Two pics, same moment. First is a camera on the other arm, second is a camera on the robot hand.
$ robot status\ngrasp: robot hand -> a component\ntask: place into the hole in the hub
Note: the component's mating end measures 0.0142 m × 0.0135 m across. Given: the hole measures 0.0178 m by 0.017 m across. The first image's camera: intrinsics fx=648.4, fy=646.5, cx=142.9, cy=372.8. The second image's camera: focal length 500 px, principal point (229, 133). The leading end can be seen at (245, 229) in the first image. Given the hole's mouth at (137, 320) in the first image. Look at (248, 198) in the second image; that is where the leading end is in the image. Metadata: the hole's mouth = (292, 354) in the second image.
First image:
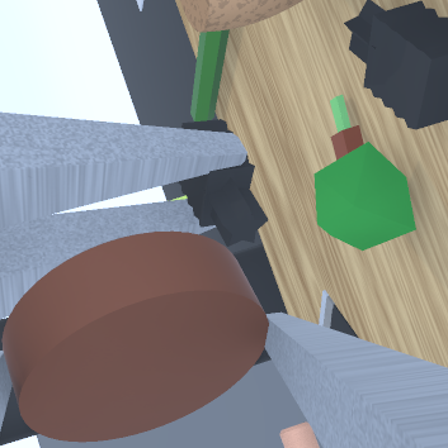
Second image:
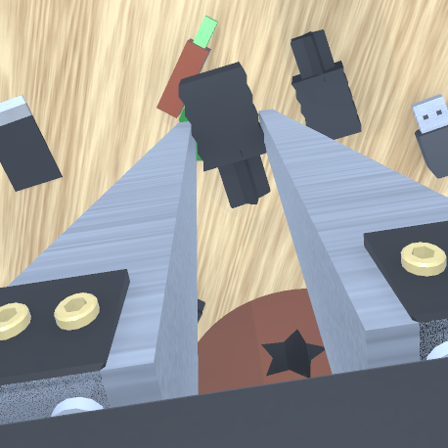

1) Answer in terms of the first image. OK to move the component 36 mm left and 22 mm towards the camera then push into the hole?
No. Tilt the component's tail end 7 degrees towards the camera, pivoting on its leading end. Then make that move, and slide it straight in.

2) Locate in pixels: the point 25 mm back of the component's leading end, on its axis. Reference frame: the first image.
(215, 178)

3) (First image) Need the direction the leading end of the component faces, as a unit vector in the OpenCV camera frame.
[0.28, 0.77, -0.57]

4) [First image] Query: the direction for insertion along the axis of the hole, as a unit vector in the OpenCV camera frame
[0.33, 0.82, -0.47]

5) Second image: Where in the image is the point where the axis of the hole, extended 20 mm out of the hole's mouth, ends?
(280, 289)

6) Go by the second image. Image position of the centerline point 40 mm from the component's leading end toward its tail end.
(212, 80)

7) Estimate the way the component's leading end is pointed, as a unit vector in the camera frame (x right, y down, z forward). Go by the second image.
[0.29, 0.93, 0.25]

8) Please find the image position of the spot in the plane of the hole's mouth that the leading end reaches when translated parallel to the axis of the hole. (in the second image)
(261, 265)

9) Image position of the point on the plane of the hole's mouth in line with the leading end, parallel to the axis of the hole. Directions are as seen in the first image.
(282, 295)

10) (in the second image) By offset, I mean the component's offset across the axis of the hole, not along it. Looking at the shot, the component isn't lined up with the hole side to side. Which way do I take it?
Right

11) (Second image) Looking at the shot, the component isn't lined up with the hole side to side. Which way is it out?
Left
